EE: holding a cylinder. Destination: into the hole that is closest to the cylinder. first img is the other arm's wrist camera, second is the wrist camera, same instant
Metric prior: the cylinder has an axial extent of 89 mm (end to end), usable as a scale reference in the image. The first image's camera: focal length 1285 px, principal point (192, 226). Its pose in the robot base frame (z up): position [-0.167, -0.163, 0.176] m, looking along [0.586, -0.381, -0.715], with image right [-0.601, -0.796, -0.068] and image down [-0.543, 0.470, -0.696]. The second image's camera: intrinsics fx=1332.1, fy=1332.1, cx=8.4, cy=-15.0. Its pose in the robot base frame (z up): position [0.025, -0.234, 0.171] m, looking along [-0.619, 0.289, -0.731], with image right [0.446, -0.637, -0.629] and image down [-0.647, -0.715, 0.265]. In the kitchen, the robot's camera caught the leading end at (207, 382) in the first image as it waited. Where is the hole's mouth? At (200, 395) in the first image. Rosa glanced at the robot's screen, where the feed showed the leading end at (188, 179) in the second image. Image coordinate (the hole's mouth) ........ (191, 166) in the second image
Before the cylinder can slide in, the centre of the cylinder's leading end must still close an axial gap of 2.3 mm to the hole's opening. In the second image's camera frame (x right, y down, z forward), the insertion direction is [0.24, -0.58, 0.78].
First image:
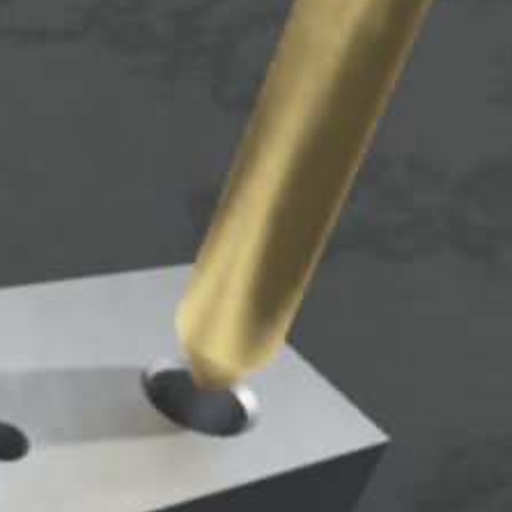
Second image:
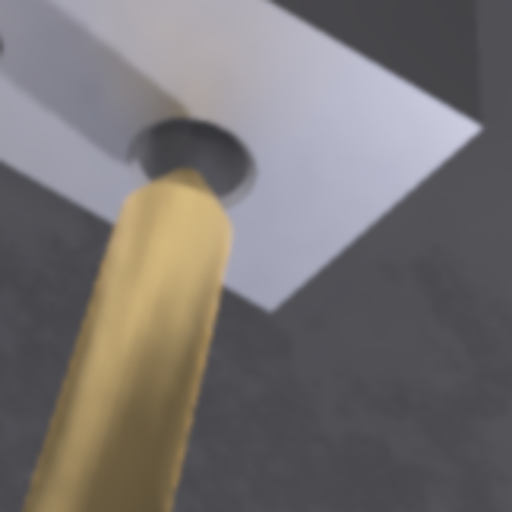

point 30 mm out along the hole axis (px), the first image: (282, 200)
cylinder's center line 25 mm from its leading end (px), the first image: (271, 223)
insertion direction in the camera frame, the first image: [-0.33, 0.84, 0.44]
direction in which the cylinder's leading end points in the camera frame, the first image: [-0.30, 0.82, 0.48]
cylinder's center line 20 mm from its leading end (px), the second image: (155, 300)
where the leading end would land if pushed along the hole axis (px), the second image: (190, 167)
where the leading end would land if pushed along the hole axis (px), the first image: (201, 396)

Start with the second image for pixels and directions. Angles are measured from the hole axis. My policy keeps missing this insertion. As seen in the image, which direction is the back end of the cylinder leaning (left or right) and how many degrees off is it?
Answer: Left, 3 degrees

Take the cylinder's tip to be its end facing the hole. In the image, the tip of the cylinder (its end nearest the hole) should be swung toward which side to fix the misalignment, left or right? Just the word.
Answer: left

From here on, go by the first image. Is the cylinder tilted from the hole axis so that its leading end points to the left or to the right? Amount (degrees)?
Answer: 1 deg right

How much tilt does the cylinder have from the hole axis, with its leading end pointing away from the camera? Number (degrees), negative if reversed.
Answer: 3

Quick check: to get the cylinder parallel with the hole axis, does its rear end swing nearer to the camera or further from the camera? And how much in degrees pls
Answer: 3 deg further
